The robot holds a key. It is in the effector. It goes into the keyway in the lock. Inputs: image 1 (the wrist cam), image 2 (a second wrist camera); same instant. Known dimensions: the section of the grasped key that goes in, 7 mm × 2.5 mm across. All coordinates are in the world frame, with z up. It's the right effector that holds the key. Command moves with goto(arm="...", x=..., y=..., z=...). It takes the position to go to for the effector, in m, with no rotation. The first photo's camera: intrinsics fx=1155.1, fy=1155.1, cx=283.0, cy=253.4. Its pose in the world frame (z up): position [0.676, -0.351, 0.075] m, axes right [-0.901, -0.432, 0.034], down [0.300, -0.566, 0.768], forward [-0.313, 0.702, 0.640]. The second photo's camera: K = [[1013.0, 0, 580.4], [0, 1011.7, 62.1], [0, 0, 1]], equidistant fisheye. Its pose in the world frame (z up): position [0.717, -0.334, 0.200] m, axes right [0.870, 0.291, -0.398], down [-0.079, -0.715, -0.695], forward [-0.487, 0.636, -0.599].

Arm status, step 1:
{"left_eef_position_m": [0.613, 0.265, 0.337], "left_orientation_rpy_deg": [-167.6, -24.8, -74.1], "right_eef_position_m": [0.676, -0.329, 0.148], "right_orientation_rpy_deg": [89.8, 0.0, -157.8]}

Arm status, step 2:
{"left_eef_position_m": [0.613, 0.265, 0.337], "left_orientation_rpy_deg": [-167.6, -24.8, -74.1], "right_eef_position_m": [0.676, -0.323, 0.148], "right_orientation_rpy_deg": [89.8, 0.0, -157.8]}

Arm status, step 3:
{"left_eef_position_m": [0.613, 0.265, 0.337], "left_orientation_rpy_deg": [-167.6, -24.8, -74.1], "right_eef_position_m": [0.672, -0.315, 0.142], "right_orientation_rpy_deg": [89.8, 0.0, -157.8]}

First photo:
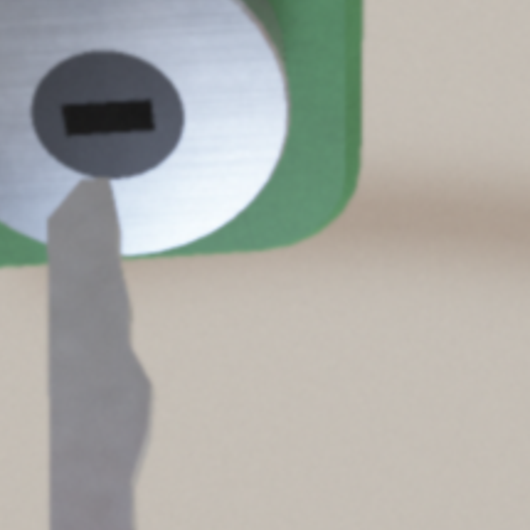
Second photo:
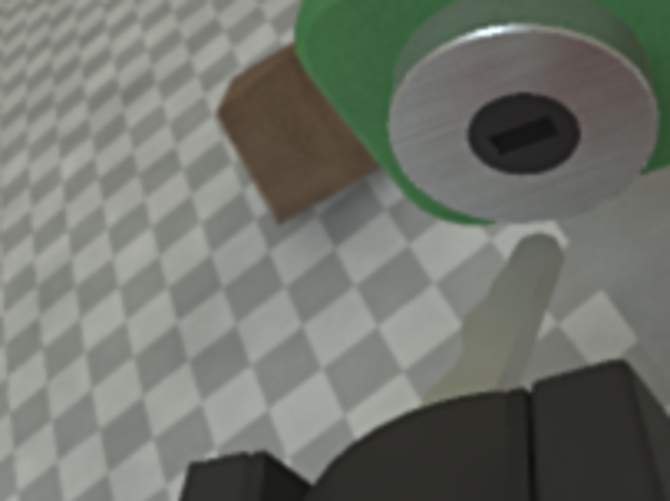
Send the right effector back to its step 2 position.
goto(arm="right", x=0.676, y=-0.323, z=0.148)
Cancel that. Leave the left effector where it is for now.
goto(arm="left", x=0.613, y=0.265, z=0.337)
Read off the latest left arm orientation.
[-167.6, -24.8, -74.1]
